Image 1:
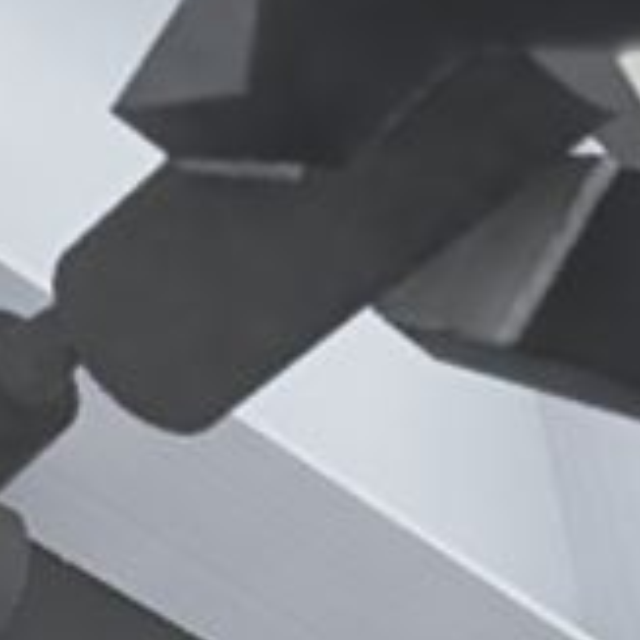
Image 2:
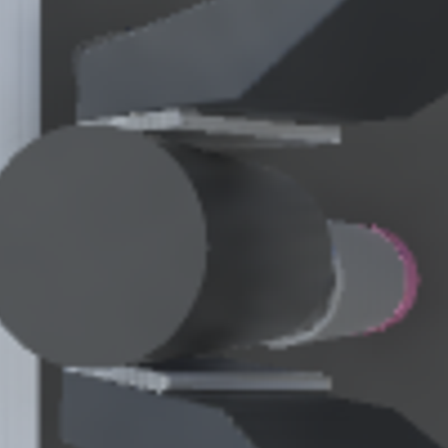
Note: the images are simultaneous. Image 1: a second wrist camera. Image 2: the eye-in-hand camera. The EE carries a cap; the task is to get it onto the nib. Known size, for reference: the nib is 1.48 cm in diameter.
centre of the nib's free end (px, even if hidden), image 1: [98, 304]
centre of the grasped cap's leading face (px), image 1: [139, 336]
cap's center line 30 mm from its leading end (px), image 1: [397, 121]
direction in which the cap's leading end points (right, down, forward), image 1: [-0.64, 0.60, 0.48]
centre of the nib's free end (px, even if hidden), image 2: [210, 279]
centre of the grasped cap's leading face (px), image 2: [240, 254]
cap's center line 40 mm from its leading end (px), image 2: [105, 247]
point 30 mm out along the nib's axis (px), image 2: [112, 279]
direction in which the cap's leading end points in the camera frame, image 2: [0.45, 0.03, 0.89]
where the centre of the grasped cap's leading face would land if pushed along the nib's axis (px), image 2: [246, 254]
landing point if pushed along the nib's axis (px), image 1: [120, 352]
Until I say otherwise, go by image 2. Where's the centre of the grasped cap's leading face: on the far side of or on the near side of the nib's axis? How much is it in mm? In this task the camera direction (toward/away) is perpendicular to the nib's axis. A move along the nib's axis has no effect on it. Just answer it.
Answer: near side, 3.9 mm
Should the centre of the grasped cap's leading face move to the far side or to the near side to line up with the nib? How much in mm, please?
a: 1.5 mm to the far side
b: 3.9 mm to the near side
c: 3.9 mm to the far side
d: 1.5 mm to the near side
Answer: c
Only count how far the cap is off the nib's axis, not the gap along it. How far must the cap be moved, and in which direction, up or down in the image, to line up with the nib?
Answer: 2.8 mm down
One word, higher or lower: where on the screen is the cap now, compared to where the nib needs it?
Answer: higher
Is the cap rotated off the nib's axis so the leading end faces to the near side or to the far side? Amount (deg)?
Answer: 0.0°
